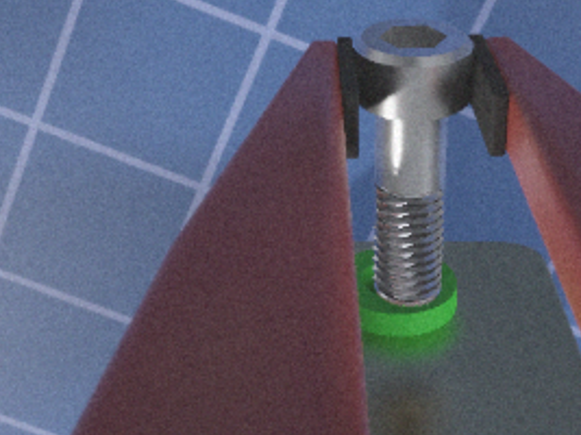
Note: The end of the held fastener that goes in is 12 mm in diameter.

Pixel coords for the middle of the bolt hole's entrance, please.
(395, 278)

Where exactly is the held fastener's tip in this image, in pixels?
(407, 287)

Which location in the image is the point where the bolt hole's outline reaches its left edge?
(361, 277)

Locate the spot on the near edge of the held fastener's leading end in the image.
(407, 307)

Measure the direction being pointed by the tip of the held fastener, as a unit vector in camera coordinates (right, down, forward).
[0.03, 0.92, 0.38]

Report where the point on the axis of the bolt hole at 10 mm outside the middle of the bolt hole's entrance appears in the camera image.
(395, 232)

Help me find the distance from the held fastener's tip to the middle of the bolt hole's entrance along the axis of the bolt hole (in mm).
6.9 mm

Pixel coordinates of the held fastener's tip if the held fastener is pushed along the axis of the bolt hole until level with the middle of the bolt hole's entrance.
(406, 321)

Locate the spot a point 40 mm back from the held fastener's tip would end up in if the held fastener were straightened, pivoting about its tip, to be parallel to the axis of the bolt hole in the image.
(410, 71)

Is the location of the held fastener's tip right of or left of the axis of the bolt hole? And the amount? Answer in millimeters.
Right, 2.2 mm

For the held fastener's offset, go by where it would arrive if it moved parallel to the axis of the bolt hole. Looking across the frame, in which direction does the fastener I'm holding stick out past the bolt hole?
To the right.

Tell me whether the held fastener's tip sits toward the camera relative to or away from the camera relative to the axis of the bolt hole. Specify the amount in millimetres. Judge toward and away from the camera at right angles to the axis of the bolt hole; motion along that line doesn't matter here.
Toward, 13.5 mm

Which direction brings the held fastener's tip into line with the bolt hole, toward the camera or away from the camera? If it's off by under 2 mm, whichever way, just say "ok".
Away

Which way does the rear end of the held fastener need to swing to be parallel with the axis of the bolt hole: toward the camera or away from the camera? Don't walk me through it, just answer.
Away

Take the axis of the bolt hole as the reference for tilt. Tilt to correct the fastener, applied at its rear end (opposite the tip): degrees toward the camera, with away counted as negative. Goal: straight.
-3.6°

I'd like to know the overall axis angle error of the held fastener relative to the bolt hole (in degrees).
3.6°
